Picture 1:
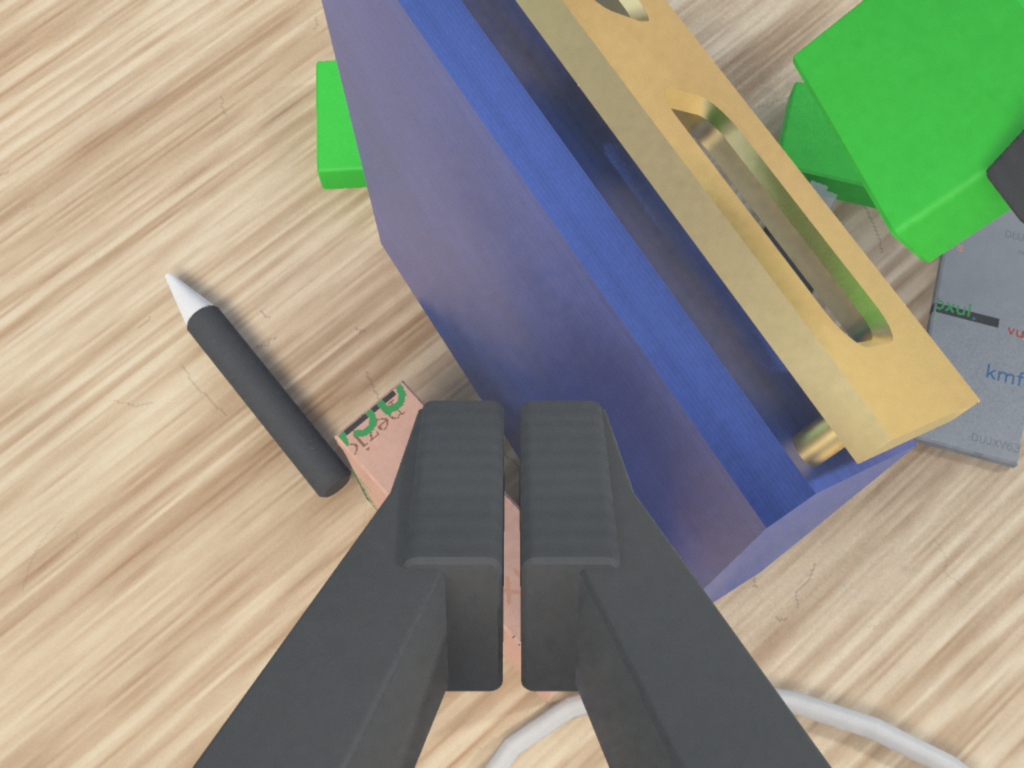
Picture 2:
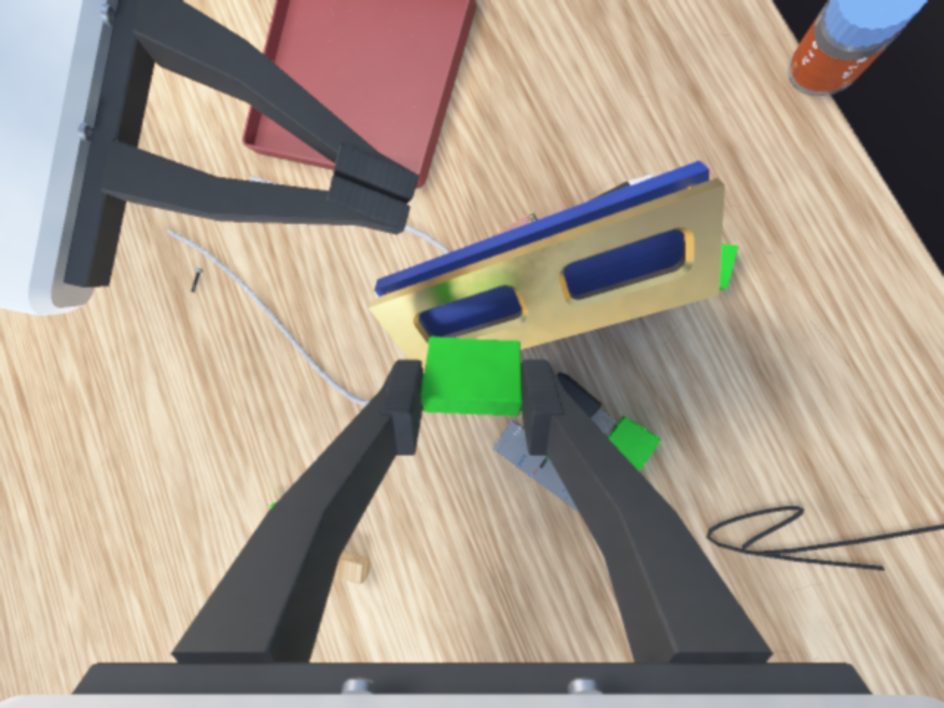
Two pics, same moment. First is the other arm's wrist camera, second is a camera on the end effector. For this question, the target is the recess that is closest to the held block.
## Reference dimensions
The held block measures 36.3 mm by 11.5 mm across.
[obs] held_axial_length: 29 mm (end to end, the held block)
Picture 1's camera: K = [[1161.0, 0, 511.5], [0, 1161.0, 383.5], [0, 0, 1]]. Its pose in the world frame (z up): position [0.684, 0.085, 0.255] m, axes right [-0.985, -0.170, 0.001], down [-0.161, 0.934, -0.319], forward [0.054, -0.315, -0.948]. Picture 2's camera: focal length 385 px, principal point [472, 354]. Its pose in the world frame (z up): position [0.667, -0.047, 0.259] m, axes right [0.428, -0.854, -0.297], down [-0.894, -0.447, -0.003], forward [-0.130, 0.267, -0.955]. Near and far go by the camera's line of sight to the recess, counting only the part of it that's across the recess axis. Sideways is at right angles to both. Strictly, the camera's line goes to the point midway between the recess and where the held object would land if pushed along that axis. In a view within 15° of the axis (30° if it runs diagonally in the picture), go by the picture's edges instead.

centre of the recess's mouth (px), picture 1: [778, 213]
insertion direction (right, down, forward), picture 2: [0.01, -0.73, 0.69]

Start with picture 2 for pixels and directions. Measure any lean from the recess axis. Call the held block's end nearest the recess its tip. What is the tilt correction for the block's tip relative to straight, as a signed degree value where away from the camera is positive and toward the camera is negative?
+5°

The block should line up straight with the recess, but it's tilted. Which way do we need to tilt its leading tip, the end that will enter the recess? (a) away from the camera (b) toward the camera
a
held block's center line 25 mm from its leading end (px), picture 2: [471, 399]
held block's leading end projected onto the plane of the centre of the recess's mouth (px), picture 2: [474, 326]
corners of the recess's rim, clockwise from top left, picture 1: [664, 94], [718, 108], [890, 330], [849, 337]
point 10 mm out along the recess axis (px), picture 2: [469, 335]

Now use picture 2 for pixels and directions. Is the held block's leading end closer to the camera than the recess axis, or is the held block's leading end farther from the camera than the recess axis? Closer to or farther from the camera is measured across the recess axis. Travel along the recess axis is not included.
farther

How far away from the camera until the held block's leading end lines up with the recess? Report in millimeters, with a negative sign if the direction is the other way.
-4
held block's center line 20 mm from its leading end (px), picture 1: [981, 66]
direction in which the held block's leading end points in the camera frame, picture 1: [-0.72, 0.53, 0.46]
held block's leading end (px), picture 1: [855, 158]

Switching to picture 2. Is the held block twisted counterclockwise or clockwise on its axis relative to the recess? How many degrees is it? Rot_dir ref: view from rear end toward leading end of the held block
clockwise, 23 degrees

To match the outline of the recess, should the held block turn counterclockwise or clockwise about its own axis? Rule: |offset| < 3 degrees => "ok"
counterclockwise
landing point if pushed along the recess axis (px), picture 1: [790, 213]

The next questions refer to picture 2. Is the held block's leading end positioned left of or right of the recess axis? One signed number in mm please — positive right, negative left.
2
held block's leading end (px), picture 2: [474, 346]
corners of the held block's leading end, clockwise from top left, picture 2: [431, 337], [518, 340], [516, 356], [433, 352]
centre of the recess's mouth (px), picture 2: [469, 318]
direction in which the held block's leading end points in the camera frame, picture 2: [0.05, -0.79, 0.62]
